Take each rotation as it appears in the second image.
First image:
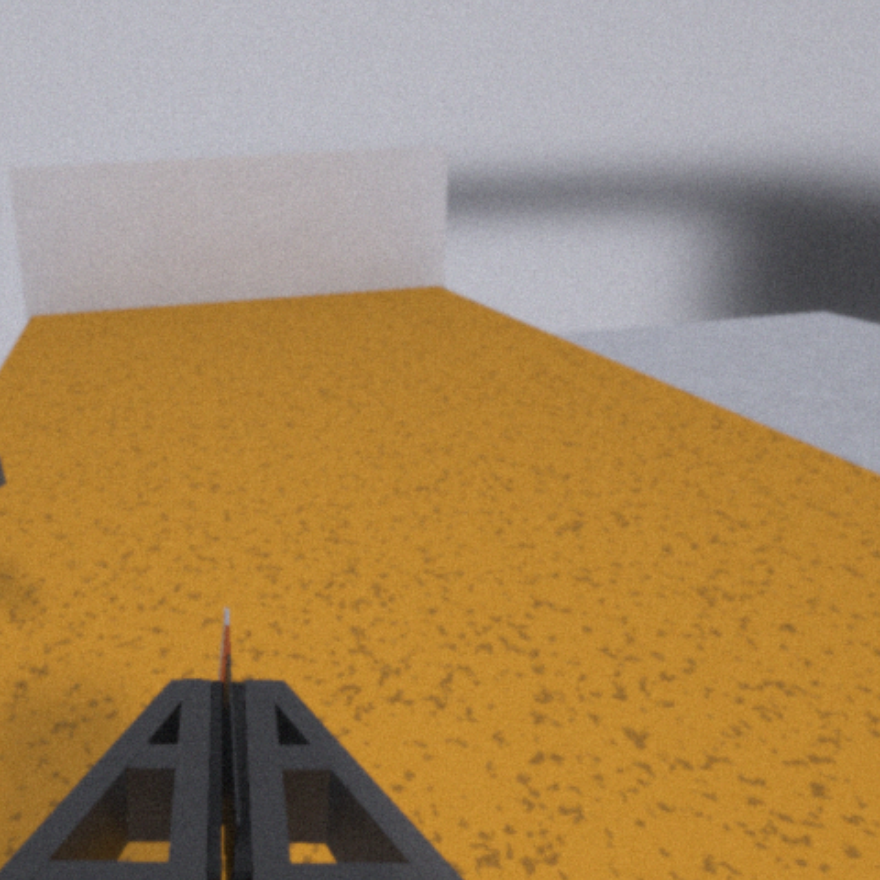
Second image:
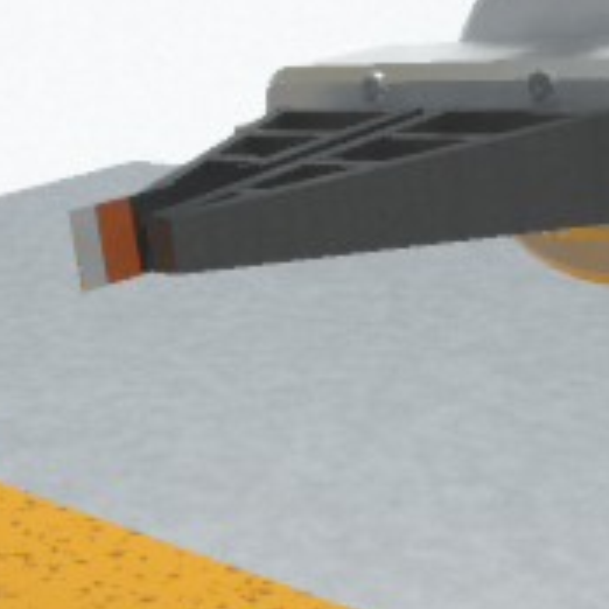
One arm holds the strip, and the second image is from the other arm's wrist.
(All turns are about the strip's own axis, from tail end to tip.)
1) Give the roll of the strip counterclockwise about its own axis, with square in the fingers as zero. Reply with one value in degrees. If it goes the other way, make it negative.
4
